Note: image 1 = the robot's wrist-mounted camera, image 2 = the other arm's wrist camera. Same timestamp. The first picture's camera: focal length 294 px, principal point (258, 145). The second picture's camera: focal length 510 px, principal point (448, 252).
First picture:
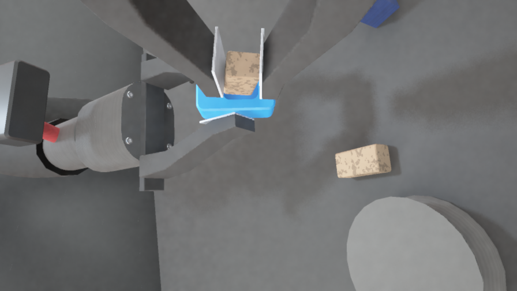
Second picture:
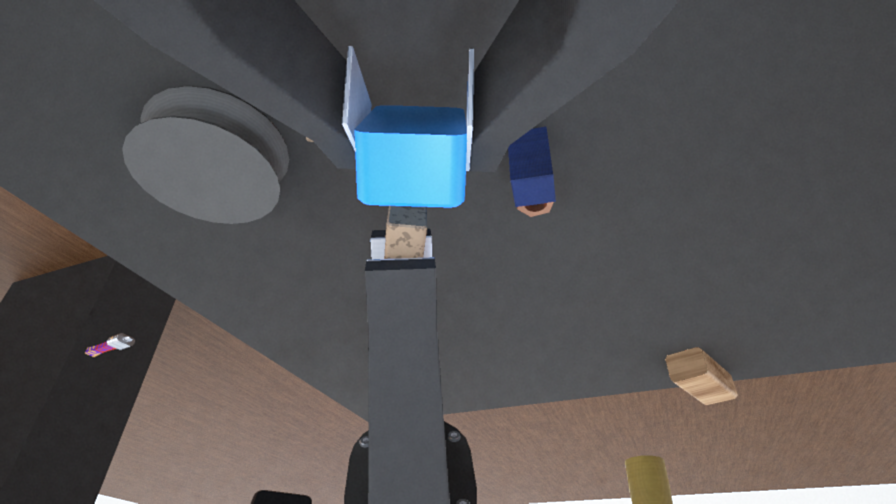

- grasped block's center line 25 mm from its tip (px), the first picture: (242, 68)
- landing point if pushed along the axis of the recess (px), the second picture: (407, 180)
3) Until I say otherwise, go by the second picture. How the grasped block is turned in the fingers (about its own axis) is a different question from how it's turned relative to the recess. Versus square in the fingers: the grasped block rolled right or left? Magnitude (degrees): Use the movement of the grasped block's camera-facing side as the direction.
left, 1 degree
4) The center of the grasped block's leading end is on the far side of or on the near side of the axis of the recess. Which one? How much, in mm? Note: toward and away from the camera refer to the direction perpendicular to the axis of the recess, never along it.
near side, 1 mm
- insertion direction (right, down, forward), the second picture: [0.03, -0.91, -0.40]
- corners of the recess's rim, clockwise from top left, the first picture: (222, 72), (257, 72), (258, 99), (223, 99)
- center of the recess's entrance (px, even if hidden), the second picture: (418, 179)
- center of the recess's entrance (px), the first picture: (240, 85)
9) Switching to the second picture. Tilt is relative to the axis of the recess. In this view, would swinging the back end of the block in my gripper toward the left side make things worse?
Yes
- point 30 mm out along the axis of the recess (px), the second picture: (417, 273)
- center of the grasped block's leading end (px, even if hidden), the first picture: (238, 84)
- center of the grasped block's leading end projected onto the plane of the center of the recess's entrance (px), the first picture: (238, 91)
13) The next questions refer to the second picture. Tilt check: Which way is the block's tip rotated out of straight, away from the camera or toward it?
The tip is rotated 7° toward the camera.
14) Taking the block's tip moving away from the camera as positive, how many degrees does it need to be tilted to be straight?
7°
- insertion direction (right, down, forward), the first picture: [-0.04, 0.17, 0.98]
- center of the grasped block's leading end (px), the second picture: (407, 213)
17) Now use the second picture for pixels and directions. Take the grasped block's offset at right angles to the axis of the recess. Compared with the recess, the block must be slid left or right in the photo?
Right
